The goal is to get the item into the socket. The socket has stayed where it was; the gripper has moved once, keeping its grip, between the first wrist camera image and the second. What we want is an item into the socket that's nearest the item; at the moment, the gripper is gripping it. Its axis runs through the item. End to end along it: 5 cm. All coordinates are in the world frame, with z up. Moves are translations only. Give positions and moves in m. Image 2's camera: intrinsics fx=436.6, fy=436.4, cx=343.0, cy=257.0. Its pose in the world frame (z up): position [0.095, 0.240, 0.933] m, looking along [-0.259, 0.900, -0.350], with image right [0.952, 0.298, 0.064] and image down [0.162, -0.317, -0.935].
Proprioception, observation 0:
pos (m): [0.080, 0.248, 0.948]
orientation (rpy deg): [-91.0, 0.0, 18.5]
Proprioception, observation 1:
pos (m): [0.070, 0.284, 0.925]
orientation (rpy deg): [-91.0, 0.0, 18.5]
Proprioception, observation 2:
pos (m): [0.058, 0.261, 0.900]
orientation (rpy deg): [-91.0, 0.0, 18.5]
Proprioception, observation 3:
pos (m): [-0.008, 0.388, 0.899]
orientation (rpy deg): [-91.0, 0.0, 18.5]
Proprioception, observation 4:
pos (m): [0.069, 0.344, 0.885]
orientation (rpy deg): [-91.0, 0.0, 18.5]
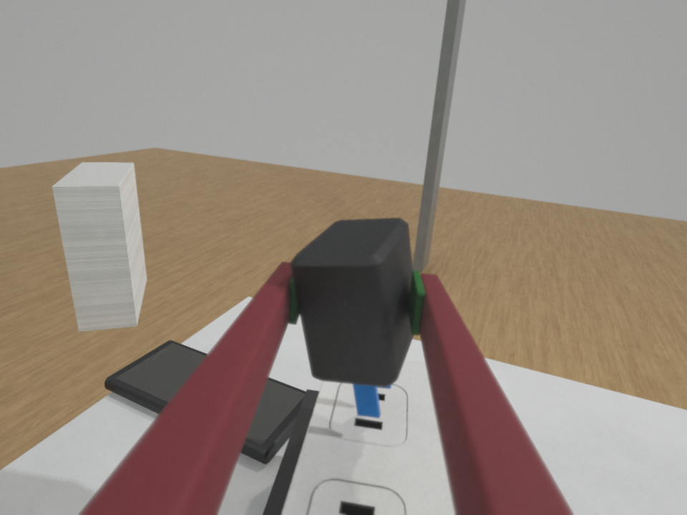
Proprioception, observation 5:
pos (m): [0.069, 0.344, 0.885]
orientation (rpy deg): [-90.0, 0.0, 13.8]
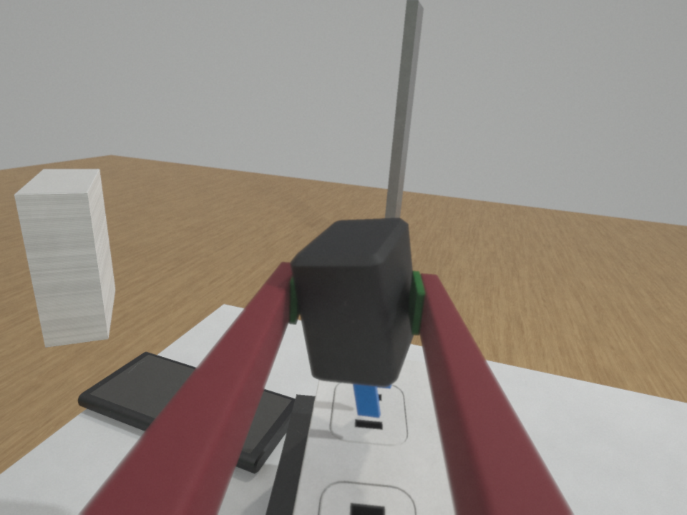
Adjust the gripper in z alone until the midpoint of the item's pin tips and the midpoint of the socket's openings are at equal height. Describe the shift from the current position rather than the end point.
[0.000, 0.000, -0.008]
